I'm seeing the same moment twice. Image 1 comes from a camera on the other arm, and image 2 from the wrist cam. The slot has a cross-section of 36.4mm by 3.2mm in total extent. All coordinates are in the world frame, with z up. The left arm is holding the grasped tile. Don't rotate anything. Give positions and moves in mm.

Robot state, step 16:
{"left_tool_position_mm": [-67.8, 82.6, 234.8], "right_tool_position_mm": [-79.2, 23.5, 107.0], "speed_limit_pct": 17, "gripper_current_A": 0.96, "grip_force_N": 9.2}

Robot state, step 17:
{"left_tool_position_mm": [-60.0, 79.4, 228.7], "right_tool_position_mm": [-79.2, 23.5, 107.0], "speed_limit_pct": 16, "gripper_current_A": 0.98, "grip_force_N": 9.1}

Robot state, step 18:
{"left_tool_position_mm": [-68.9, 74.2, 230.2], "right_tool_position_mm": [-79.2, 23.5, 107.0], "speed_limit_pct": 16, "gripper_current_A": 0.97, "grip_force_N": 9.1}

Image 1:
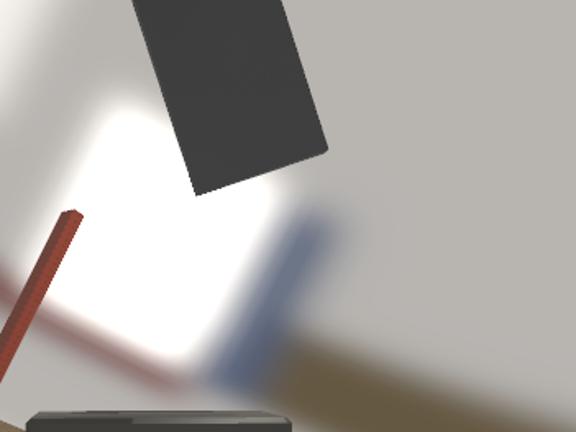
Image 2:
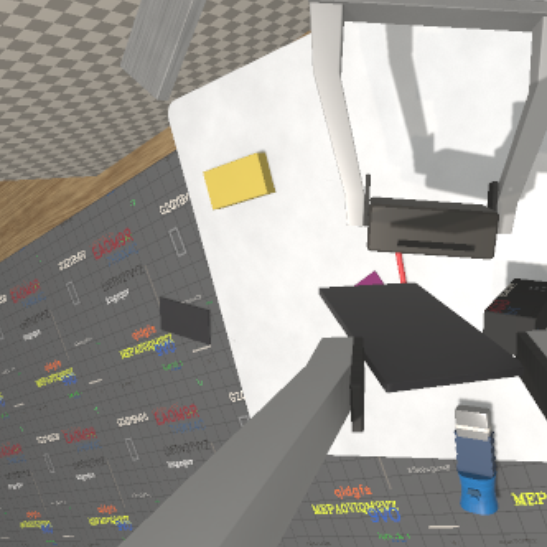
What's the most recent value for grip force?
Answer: 9.1 N
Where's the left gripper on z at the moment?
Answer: 230.2 mm
